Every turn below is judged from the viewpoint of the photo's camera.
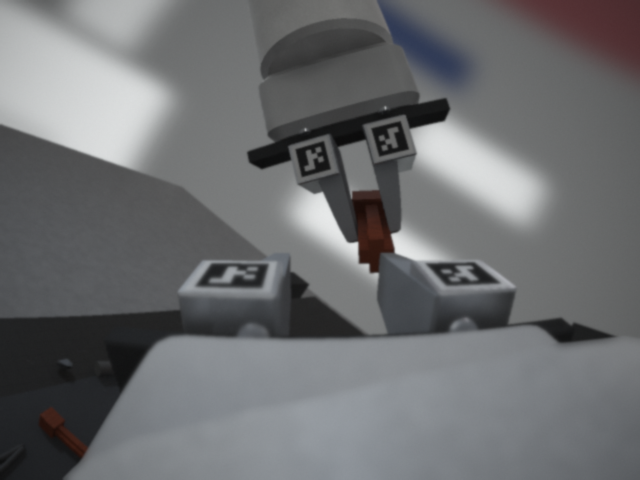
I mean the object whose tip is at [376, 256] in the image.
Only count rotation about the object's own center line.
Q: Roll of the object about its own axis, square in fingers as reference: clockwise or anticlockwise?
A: clockwise
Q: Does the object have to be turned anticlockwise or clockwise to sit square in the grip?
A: anticlockwise
